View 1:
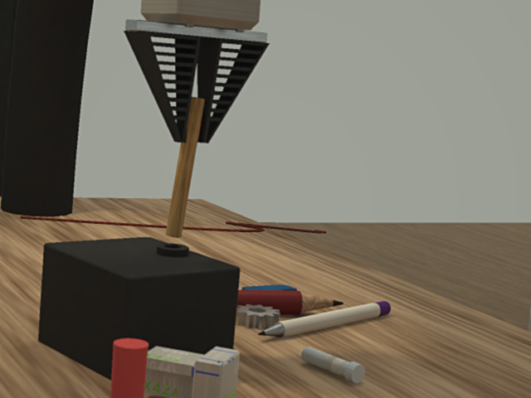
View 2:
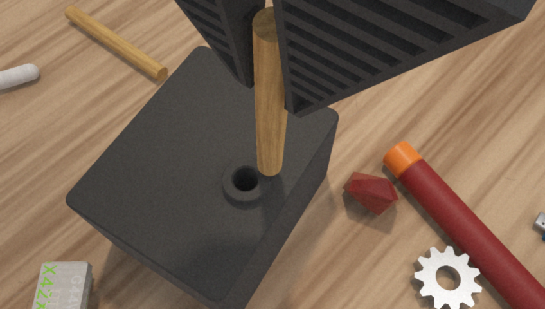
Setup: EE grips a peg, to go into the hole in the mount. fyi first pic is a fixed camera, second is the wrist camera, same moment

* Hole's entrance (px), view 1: [173, 246]
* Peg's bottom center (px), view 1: [173, 235]
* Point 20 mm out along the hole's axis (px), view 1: [175, 211]
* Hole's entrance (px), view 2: [245, 178]
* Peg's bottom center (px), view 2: [269, 164]
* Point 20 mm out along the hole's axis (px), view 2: [241, 154]
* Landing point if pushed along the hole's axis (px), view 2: [269, 169]
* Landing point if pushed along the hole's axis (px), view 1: [172, 243]

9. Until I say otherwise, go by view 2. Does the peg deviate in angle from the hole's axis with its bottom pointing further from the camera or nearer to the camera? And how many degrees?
Further, 5°

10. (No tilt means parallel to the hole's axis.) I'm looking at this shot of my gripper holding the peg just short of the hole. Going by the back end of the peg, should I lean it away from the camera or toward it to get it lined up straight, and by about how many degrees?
Away from the camera, 5°

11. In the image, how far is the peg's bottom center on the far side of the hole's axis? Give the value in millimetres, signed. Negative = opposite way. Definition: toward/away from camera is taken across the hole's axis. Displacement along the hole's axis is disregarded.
2.9

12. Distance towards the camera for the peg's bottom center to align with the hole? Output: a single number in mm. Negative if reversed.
2.9

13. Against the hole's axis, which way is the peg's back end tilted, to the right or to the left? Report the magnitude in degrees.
Right, 1°

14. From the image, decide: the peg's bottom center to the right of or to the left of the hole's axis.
Right

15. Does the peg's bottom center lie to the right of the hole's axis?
Yes

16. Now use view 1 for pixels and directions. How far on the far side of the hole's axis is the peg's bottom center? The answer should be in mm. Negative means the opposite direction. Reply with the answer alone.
10.0
